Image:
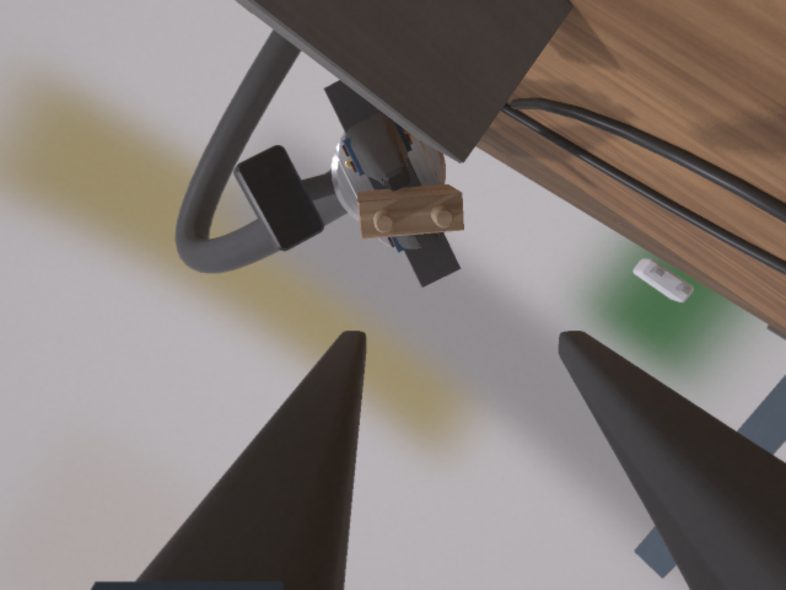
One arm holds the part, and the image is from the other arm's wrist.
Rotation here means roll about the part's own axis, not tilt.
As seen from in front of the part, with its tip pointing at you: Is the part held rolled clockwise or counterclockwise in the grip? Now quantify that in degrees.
clockwise, 22 degrees
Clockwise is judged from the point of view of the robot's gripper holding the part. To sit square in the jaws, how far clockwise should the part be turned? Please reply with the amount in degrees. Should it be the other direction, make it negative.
22
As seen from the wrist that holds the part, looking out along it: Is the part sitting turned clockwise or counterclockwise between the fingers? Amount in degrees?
counterclockwise, 22 degrees
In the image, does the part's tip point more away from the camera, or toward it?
toward
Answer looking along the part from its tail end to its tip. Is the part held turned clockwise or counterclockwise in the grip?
counterclockwise
